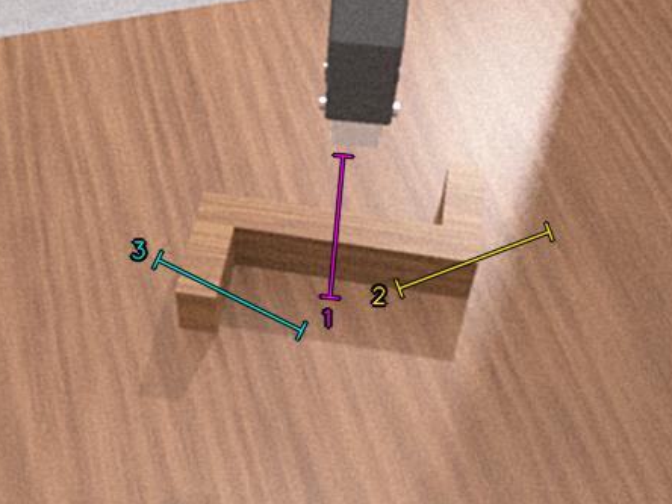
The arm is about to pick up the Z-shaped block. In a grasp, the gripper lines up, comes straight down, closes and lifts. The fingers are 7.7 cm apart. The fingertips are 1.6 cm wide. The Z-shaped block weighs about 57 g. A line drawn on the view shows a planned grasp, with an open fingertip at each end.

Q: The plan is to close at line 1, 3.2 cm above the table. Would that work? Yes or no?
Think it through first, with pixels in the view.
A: Open fingertips: [330, 297] and [343, 155]
Way in: clear.
Between the pads: nothing. They close 0.4 cm short of it.
Answer: No
